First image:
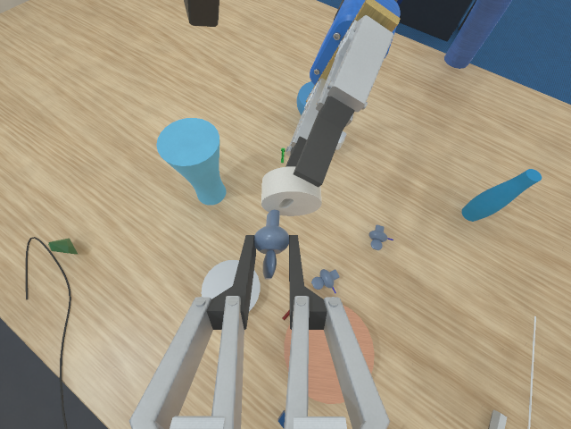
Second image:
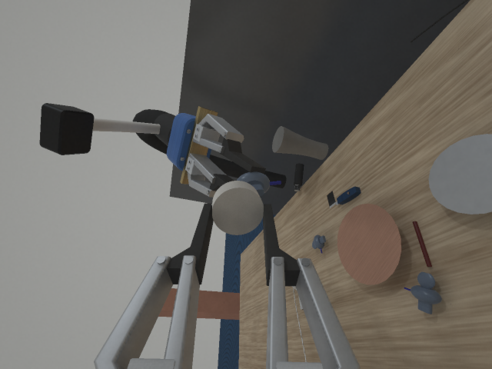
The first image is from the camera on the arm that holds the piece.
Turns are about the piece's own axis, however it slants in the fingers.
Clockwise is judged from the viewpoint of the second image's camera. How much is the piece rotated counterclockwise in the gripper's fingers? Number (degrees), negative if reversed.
22
